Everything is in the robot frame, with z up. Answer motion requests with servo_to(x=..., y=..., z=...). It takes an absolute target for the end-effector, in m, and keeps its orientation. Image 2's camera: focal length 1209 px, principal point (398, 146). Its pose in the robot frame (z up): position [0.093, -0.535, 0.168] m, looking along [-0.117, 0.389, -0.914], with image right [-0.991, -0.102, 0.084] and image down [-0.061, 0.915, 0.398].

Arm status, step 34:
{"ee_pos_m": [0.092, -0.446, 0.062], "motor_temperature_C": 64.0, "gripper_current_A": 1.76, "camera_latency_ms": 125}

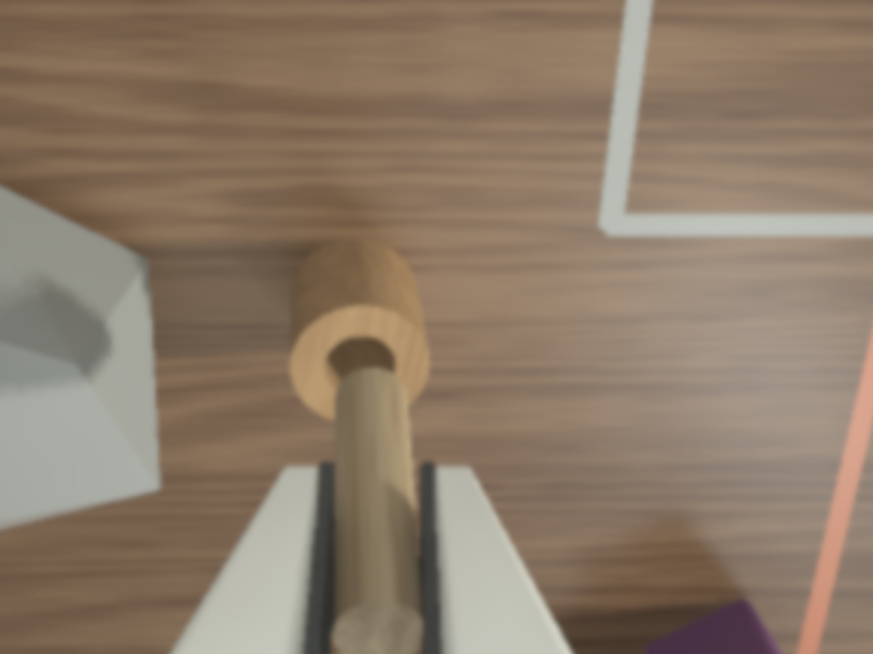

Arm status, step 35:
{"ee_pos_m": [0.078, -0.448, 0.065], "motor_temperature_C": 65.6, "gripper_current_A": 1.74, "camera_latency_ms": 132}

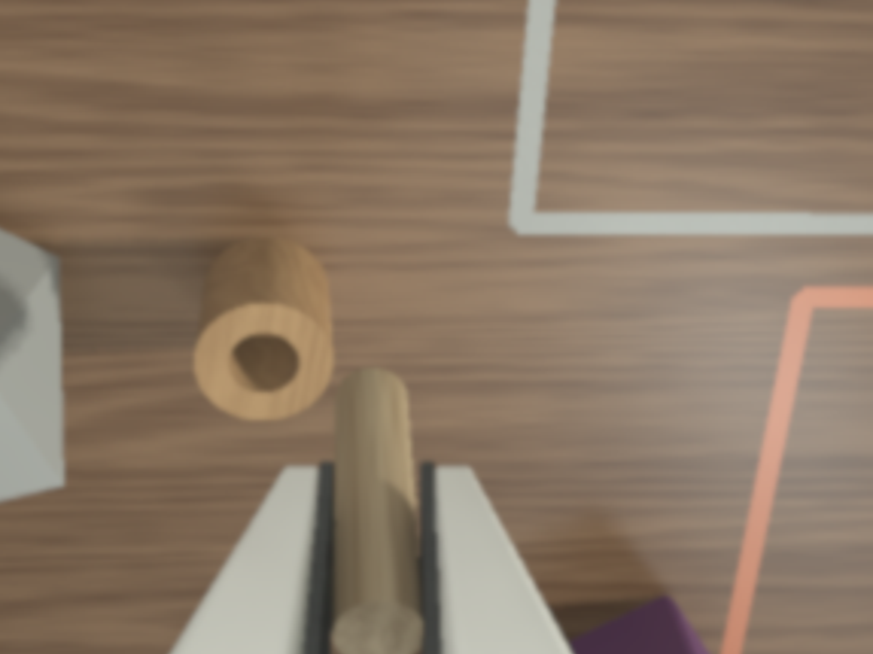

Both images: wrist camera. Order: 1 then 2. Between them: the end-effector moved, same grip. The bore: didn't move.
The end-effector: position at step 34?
[0.092, -0.446, 0.062]
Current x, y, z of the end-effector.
[0.078, -0.448, 0.065]
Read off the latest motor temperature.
65.6 C
